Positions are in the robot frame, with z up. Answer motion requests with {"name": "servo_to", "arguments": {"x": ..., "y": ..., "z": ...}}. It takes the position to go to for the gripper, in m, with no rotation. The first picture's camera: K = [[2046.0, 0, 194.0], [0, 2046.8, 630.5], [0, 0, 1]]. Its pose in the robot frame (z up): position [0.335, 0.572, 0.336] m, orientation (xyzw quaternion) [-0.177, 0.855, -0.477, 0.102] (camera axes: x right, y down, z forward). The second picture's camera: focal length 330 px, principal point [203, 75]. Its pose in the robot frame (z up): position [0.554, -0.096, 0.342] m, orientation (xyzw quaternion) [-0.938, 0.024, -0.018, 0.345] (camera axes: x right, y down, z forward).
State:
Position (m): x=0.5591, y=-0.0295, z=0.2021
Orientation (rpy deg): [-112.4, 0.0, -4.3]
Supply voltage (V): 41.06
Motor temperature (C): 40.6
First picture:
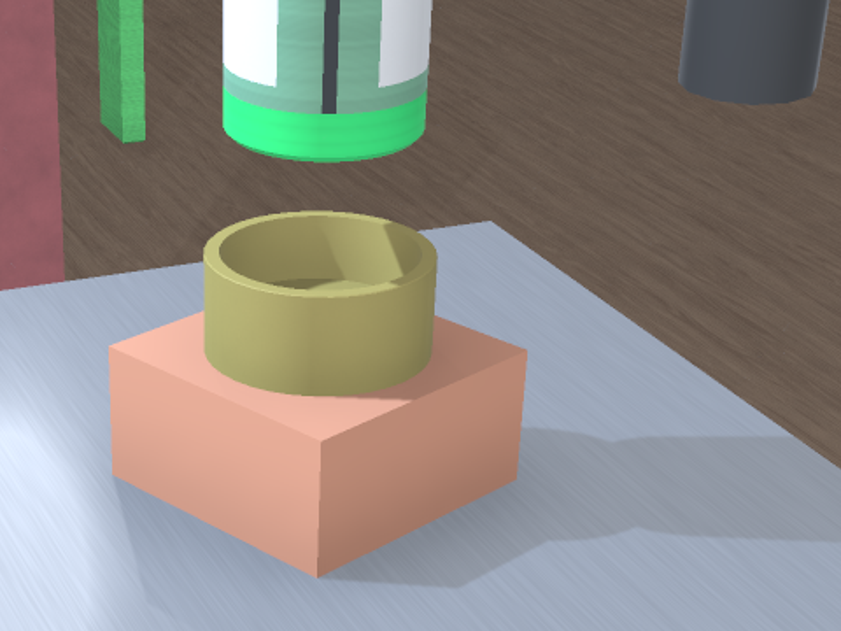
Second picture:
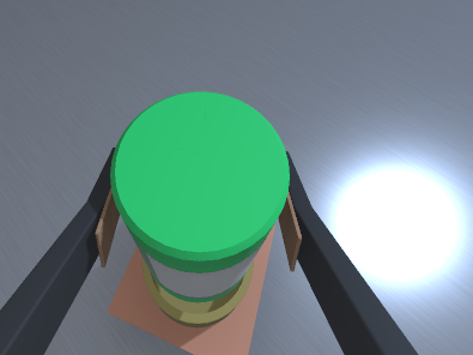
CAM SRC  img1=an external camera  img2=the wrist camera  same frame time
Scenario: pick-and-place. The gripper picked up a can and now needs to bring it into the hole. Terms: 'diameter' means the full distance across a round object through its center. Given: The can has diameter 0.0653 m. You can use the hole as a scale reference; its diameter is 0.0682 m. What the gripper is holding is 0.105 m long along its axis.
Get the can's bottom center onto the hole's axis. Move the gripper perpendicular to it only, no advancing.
{"name": "servo_to", "arguments": {"x": 0.5590, "y": -0.0294, "z": 0.2021}}
